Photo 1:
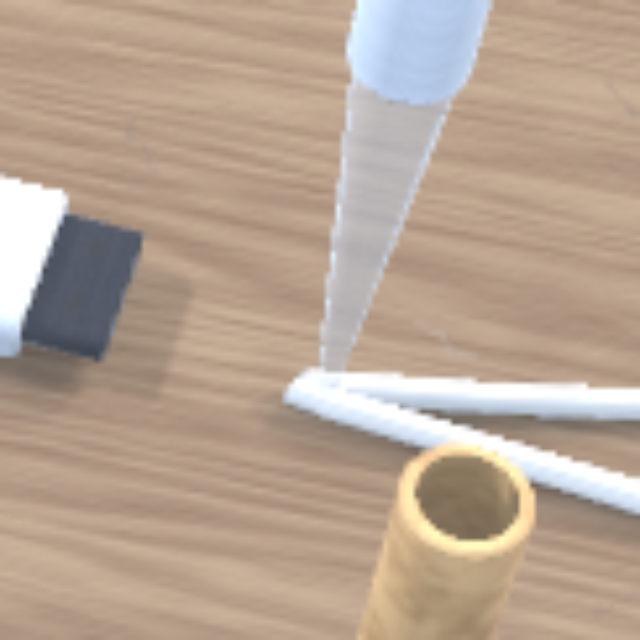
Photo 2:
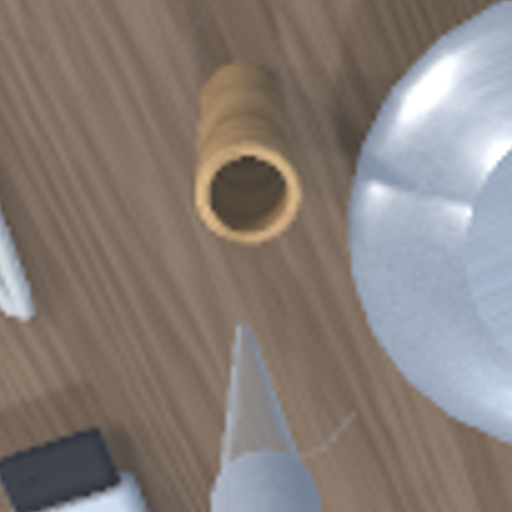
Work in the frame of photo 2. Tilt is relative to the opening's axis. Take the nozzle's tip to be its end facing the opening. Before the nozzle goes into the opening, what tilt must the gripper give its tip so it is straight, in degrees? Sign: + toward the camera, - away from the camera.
+1.5°

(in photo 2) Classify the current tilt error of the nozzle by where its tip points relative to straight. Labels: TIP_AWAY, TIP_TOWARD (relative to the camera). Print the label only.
TIP_AWAY

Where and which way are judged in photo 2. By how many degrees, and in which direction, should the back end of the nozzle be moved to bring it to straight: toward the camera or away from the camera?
1.5°, away from the camera

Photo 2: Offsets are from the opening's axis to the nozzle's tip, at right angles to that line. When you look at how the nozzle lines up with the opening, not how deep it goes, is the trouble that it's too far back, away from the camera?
Yes

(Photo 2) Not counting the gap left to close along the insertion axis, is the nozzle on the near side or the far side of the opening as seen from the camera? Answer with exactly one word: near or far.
far

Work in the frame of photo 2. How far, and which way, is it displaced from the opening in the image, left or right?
1.3 mm left

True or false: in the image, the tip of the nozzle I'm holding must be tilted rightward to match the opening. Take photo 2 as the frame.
True

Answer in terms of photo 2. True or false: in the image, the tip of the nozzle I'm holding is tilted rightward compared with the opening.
False

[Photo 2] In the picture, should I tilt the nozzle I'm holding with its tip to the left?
No
